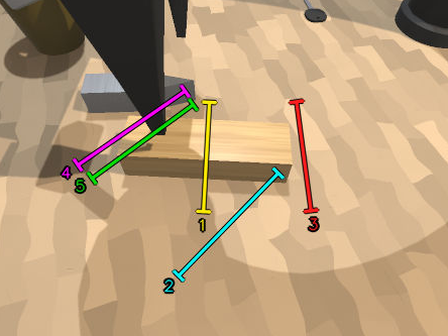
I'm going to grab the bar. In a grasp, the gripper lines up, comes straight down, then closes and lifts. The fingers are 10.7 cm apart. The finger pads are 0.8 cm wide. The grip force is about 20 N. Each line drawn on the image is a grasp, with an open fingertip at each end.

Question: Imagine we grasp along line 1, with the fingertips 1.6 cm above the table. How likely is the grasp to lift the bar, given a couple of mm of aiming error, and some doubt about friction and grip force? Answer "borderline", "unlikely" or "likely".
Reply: likely
